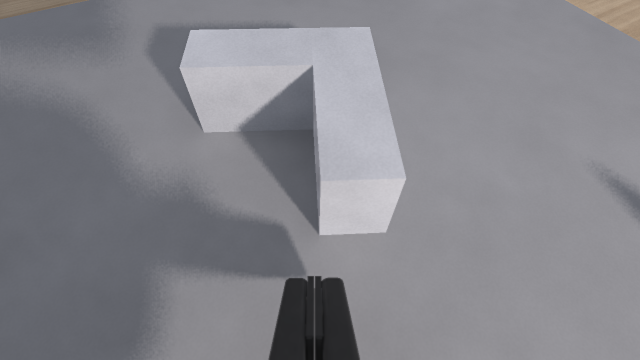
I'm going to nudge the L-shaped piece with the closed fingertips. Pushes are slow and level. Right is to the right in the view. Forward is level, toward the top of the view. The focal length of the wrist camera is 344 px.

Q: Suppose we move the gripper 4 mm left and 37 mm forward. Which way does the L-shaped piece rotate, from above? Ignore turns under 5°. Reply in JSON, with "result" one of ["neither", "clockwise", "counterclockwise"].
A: {"result": "neither"}

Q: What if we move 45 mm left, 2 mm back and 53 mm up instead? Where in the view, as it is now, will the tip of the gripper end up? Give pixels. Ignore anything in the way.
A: [31, 200]
